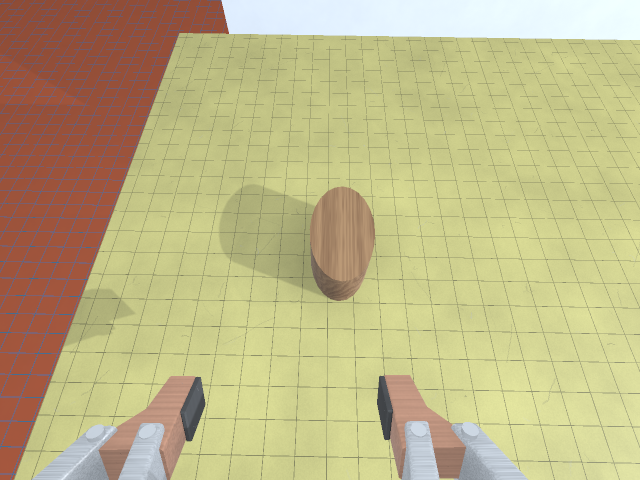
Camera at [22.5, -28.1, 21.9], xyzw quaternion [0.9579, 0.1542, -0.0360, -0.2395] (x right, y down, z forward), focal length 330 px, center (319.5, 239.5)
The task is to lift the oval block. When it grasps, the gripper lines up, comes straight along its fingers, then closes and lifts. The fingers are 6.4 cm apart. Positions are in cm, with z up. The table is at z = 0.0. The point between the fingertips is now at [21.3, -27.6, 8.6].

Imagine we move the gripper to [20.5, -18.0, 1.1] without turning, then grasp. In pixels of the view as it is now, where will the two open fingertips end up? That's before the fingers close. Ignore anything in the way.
[291, 249] and [382, 249]

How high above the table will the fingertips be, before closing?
1.1 cm

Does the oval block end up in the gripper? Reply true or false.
true
